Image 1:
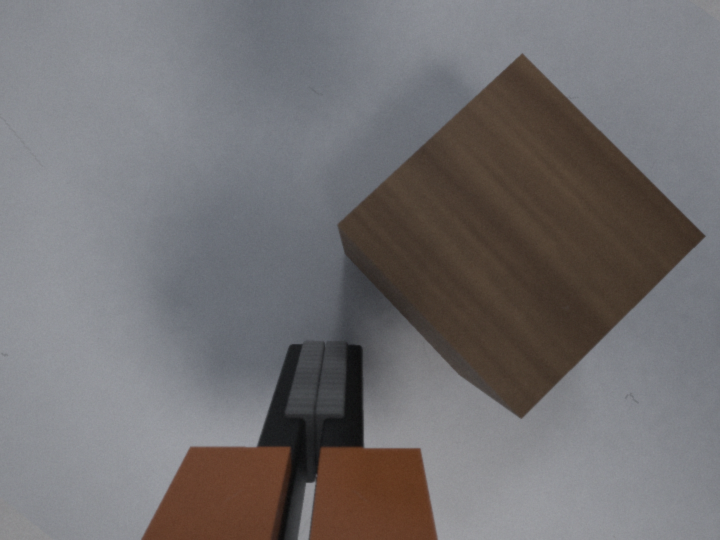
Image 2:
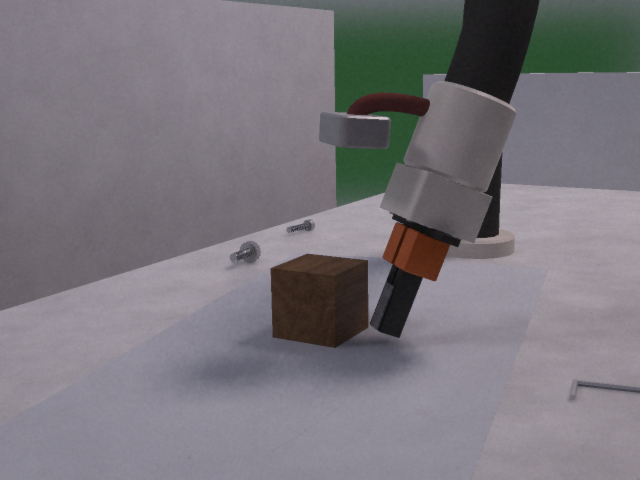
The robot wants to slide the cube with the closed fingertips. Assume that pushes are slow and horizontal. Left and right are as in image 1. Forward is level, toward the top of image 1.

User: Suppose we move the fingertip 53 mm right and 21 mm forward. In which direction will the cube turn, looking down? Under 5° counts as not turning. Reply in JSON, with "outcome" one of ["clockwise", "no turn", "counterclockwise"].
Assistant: {"outcome": "counterclockwise"}

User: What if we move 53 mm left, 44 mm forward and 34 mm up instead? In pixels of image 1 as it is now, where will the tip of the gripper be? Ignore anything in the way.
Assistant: [108, 215]

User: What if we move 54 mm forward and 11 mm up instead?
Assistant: [324, 197]
